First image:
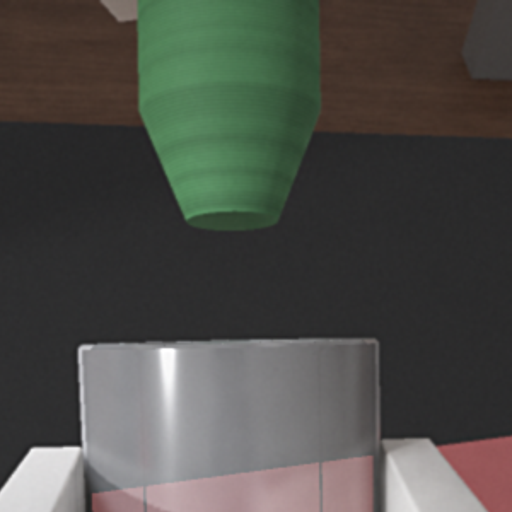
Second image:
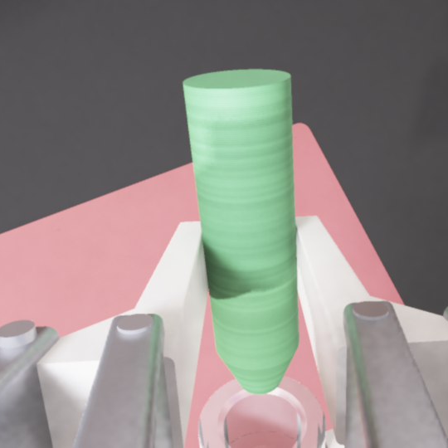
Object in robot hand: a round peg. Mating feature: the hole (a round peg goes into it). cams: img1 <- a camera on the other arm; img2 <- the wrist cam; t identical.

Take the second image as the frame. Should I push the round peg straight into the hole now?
No. Tilt the round peg's tail end 6° closer to the camera, pivoting on its tip. Shift the round peg 2.0 mm closer to the camera. Then slide it straight in.
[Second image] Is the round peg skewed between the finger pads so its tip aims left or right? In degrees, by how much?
right, 1°
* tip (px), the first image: (232, 221)
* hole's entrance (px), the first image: (229, 341)
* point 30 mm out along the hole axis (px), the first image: (222, 66)
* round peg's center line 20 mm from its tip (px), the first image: (229, 43)
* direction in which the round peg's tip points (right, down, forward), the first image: [0.02, 1.00, 0.02]
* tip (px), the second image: (260, 379)
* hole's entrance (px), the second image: (262, 421)
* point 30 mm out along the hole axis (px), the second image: (258, 337)
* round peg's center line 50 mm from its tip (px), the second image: (246, 197)
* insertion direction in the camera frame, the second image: [0.02, 0.85, 0.52]
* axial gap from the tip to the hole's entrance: 13.6 mm
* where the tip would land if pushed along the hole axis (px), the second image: (261, 414)
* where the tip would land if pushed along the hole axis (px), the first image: (235, 341)
